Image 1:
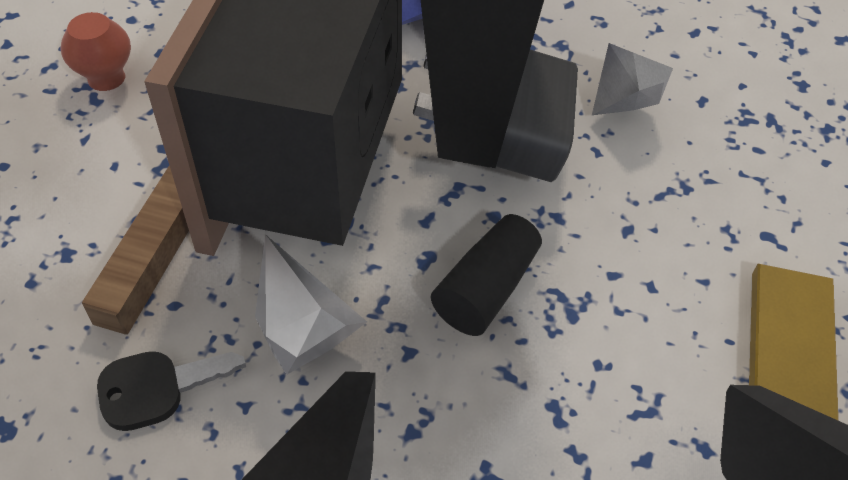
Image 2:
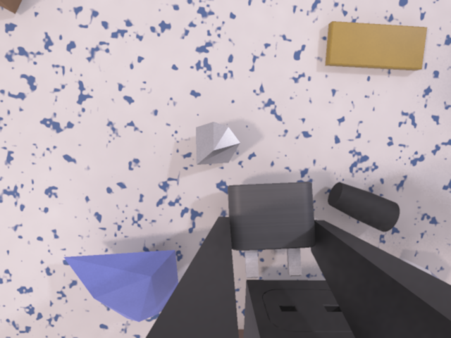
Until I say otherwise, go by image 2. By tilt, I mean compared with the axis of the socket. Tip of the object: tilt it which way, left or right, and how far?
7.2° to the left

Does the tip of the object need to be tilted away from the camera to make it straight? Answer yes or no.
yes

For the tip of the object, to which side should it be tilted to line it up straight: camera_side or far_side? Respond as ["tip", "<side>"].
["tip", "far_side"]

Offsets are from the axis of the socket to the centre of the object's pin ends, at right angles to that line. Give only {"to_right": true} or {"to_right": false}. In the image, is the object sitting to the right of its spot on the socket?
{"to_right": false}

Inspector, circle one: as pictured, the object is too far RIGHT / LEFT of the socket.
Left

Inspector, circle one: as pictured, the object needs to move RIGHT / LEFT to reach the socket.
Right

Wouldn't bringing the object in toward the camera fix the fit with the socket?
Yes

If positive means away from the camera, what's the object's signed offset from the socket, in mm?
+9 mm
